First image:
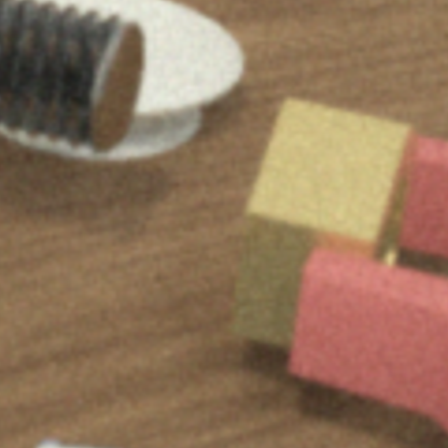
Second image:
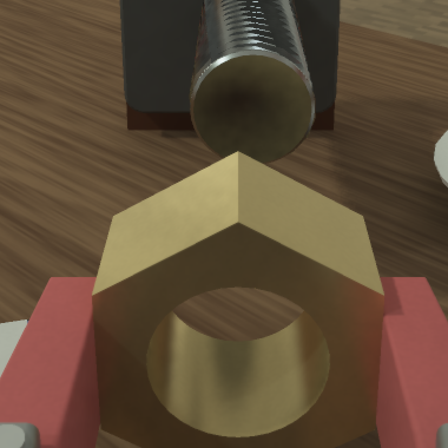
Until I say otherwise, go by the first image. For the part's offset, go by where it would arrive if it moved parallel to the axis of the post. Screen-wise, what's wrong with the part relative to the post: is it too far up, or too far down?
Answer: It's too far down on the screen.

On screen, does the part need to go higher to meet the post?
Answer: Yes

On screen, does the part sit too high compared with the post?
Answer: No

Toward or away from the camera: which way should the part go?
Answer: Toward the camera

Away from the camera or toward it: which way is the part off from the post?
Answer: away

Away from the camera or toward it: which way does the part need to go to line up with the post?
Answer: toward
